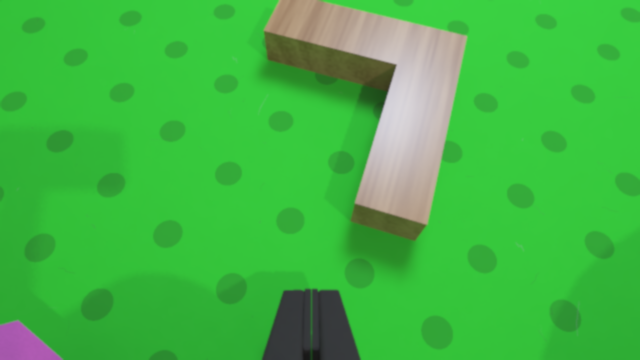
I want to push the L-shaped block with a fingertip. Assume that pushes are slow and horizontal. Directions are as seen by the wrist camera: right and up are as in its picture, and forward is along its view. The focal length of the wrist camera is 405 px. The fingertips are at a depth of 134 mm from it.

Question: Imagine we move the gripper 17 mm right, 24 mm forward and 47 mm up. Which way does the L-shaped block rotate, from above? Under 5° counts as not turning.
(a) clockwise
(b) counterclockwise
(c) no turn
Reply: c

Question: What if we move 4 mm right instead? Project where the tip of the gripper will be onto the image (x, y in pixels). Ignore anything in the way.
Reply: [323, 307]

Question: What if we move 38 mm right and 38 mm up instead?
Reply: [425, 192]
